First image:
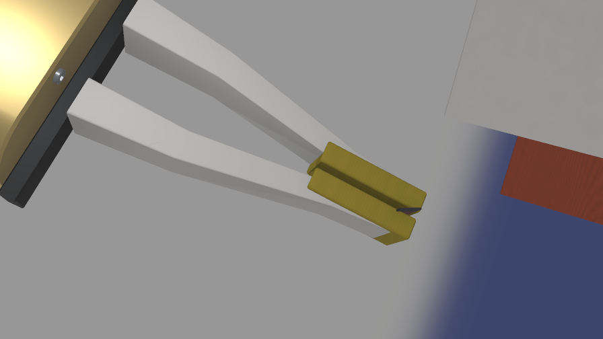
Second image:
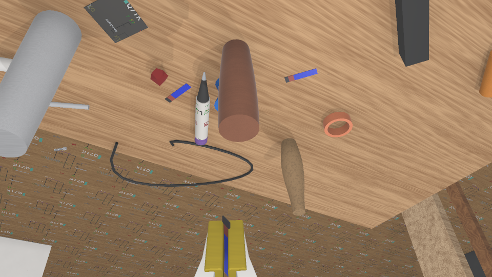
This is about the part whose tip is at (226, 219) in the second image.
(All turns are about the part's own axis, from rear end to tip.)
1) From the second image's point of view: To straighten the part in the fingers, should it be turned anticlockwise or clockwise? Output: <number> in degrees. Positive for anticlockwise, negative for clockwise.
-28
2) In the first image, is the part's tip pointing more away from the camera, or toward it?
Toward
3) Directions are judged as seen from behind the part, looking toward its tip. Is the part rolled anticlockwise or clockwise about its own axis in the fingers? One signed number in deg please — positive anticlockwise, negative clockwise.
-28
